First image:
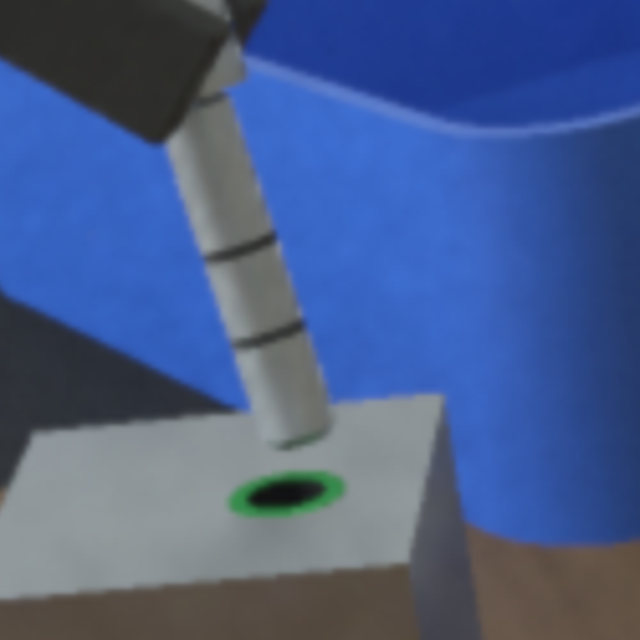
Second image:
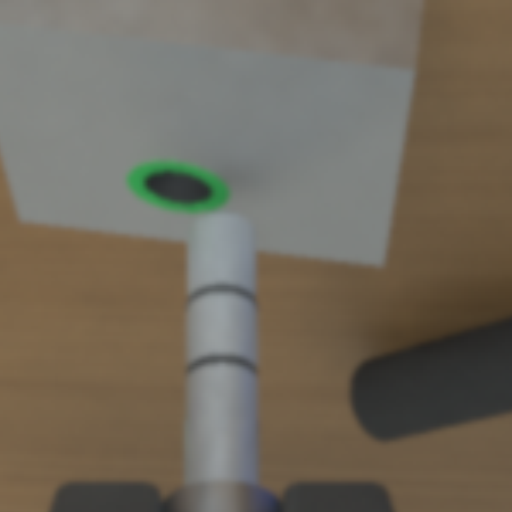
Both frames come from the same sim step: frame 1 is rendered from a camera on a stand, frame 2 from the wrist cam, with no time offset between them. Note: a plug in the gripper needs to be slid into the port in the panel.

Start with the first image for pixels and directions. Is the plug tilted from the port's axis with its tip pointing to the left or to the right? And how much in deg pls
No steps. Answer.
8.6 degrees right
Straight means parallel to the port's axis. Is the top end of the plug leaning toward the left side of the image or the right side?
Left side
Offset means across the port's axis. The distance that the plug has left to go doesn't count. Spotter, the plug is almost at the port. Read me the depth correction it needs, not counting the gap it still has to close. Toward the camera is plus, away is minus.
+4.2 mm
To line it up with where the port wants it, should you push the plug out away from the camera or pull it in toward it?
Pull in
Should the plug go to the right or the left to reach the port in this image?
The left
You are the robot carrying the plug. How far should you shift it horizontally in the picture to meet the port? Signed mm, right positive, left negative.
-2.1 mm
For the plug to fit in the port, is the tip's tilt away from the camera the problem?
No
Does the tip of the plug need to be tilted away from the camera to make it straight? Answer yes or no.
yes
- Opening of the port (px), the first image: [286, 494]
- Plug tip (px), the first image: [303, 441]
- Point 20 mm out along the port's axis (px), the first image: [248, 263]
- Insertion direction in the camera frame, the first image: [0.18, 0.96, 0.23]
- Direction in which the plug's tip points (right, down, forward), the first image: [0.31, 0.95, 0.04]
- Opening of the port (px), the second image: [178, 187]
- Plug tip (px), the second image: [221, 225]
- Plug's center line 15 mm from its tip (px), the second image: [221, 359]
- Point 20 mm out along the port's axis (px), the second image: [142, 382]
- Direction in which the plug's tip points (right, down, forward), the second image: [0.00, -0.83, 0.55]
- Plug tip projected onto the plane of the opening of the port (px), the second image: [226, 199]
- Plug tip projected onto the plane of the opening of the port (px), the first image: [308, 472]
